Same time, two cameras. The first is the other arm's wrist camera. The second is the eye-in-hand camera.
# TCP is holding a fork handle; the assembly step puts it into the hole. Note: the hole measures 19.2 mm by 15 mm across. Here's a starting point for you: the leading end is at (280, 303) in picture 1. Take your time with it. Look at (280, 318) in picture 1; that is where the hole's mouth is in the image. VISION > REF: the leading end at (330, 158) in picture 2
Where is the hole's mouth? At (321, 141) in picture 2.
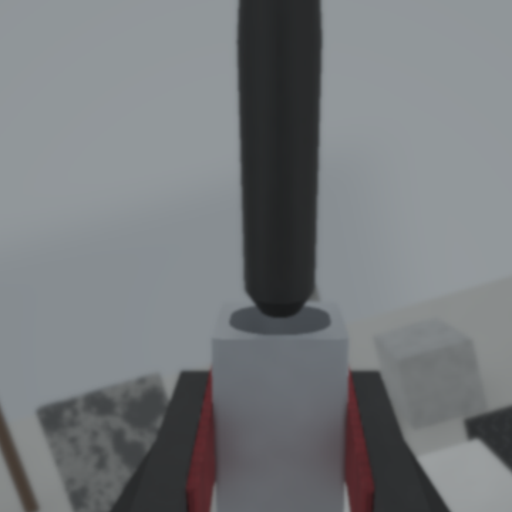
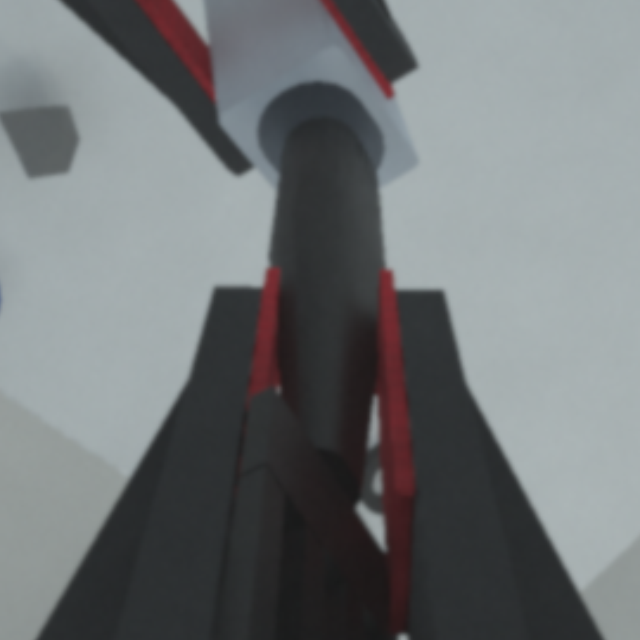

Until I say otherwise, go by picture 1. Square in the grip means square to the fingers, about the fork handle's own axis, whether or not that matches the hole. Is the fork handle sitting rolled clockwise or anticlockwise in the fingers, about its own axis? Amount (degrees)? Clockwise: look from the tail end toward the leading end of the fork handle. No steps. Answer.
Anticlockwise, 30.6 deg
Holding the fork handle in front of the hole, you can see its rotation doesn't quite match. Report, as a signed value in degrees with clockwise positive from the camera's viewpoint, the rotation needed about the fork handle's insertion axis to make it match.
-3.0 degrees
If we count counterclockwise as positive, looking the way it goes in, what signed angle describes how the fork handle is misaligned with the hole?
-3.0°
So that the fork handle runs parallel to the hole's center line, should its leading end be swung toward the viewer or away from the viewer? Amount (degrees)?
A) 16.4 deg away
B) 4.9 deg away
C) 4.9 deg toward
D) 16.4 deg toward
D
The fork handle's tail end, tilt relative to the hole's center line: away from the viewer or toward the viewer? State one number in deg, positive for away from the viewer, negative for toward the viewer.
-16.4
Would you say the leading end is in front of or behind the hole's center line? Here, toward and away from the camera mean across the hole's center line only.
Behind
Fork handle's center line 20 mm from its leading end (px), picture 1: (280, 174)
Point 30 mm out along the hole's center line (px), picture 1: (280, 106)
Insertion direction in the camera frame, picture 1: [0.00, 0.96, 0.27]
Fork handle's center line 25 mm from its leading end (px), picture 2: (329, 230)
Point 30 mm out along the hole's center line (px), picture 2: (358, 281)
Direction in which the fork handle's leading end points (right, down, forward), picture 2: [0.00, -0.35, 0.94]
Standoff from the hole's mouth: 2 mm
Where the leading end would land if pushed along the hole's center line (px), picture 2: (328, 150)
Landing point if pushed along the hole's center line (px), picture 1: (280, 315)
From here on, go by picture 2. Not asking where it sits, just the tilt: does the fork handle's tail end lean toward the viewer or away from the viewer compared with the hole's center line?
Toward
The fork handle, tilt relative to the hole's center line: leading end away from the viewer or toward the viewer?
Away
